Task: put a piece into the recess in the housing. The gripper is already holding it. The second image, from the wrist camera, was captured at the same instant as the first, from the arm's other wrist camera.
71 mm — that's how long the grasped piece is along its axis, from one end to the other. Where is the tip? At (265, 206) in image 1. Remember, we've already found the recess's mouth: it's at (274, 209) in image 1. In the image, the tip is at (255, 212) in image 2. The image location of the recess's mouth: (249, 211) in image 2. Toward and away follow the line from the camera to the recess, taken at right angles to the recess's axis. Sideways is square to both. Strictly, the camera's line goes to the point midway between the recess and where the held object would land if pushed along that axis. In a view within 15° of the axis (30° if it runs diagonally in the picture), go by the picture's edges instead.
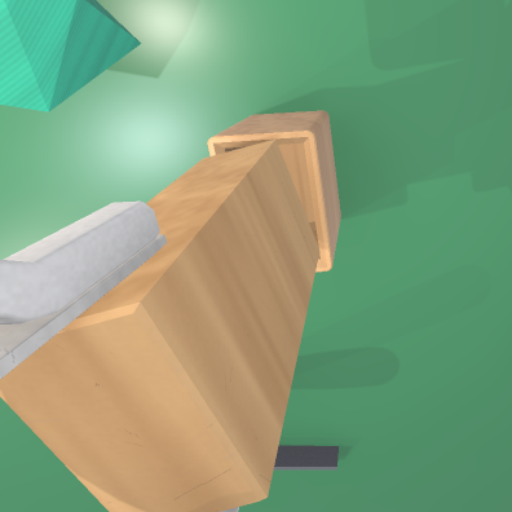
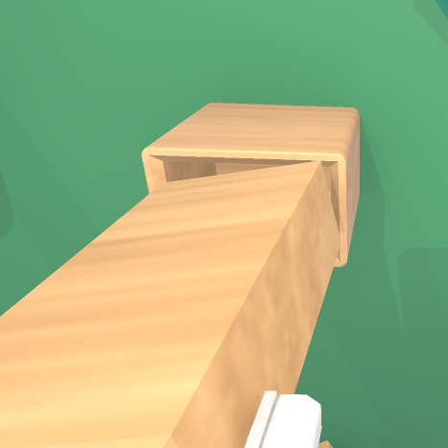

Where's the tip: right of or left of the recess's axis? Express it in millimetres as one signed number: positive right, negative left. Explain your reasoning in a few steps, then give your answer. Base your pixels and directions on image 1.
Tip at (265, 206), recess at (274, 209)
Gap along the axis ≈ 2.8 mm
Pushed straight in, it lands at (268, 202)
Its miss has a component of 5.0 px left
Scale that way ≈ 3.58 px/mm
Offset = 5.0 / 3.58 = 1.4 mm
Answer: -1.4
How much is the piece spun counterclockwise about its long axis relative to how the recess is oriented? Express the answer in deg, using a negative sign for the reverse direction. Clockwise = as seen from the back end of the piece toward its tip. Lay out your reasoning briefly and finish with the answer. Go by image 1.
Across its tip, its midline runs from (241, 150) to (287, 256)
Matched to the recess, that would run from (253, 148) to (276, 257)
So it's rolled about 11° counterclockwise
Answer: +11
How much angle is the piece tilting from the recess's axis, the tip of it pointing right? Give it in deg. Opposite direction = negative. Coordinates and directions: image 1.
0
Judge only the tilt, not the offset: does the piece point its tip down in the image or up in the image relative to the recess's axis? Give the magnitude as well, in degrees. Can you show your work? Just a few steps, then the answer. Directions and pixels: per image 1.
Tip at (265, 206)
50 mm back along its center line: (197, 325)
If it were straight, that would be at (193, 314)
The difference has a component of 11.3 px down in the image
At about 5.14 px/mm, that's 11.3 / 5.14 = 2.2 mm
Its back end leans asin(2.2 / 50) = 3° that way, so its tip points up in the image
Answer: 3 degrees up
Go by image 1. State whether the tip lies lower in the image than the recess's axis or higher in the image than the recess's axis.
higher
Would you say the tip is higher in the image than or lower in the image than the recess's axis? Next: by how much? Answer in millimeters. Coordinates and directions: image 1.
2.1 mm higher
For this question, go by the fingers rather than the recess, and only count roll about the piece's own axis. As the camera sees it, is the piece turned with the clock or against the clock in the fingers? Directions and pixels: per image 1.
against
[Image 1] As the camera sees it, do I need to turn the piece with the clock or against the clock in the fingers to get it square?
with
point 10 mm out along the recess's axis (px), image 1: (265, 223)
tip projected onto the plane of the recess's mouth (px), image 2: (258, 206)
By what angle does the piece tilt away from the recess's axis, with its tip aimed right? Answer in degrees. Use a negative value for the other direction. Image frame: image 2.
+2
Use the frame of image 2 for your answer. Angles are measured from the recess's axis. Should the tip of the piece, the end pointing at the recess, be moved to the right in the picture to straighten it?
No
